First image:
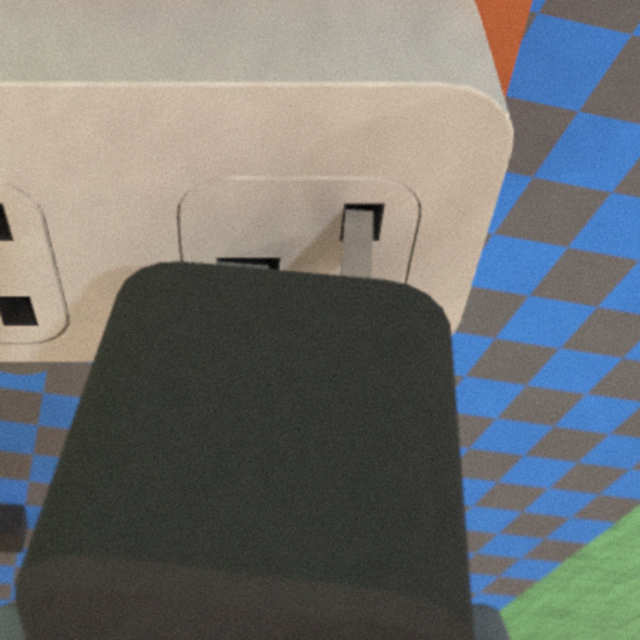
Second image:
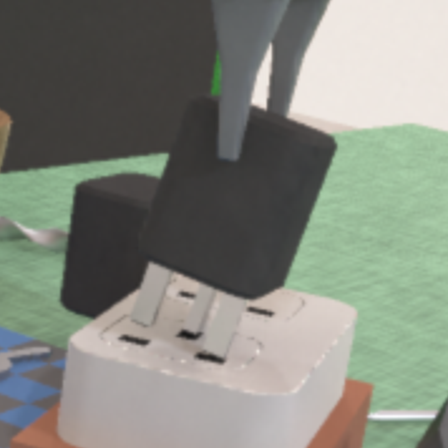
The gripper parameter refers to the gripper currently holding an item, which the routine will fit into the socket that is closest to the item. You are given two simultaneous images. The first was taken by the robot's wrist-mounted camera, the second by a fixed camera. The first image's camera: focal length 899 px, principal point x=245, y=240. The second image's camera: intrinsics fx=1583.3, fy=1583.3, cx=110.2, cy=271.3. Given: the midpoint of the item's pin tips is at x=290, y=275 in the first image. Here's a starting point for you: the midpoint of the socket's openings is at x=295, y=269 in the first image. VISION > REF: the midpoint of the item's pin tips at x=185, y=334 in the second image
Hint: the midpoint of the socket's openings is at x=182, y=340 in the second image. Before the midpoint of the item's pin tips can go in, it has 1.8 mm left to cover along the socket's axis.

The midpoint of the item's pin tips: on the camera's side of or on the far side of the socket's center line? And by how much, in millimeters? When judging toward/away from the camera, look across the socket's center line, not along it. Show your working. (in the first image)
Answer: The first image: tip at x=290, y=275, socket at x=295, y=269
The second image: tip at x=185, y=334, socket at x=182, y=340
Let g be the gap along the axis, d the offset away from the first image's camera, and s the offset to the right in the first image
s ≈ -0.8 mm
In the first image it looks 0.9 mm out along the axis: 0.77 g + 0.64 d = 0.9
In the second image it looks 0.8 mm across the axis (right is positive): -0.98 d - 0.18 s = 0.8
Solving: g = 1.7 mm, d = -0.7 mm
So: 0.7 mm to the camera's side
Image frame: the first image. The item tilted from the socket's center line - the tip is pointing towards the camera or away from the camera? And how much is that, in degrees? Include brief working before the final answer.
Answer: If it were straight, the item would be seen about 51° from end-on
It's seen about 41° from end-on
Its tail end leans 51 - 41 = 10° towards the camera, so its tip points away from the camera
So: 10° away
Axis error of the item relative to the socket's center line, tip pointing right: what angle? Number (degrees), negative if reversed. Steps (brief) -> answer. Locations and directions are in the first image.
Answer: Tip at x=290, y=275
50 mm back along its center line: x=253, y=560
If it were straight, that would be at x=304, y=598
The difference has a component of 47.9 px left
At about 8.53 px/mm, that's 47.9 / 8.53 = 5.6 mm
Its tail end leans asin(5.6 / 50) = 6° that way, so its tip points right
So: +6
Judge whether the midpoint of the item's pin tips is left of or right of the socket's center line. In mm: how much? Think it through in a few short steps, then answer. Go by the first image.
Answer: Tip at x=290, y=275, socket at x=295, y=269
Gap along the axis ≈ 1.8 mm
Pushed straight in, it lands at x=290, y=267
Its miss has a component of 5.0 px left
Scale that way ≈ 6.31 px/mm
Offset = 5.0 / 6.31 = 0.8 mm
So: 0.8 mm left
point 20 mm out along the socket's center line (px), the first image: x=300, y=376
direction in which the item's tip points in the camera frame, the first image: [0.12, -0.62, 0.77]
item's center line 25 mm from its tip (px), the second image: x=217, y=251
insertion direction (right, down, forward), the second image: [-0.14, 0.96, 0.26]
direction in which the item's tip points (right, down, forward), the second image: [-0.33, 0.92, 0.19]
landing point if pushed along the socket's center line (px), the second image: x=185, y=340
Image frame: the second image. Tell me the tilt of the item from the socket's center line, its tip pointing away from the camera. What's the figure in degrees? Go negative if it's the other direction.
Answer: -5
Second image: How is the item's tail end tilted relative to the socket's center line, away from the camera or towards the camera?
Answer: away
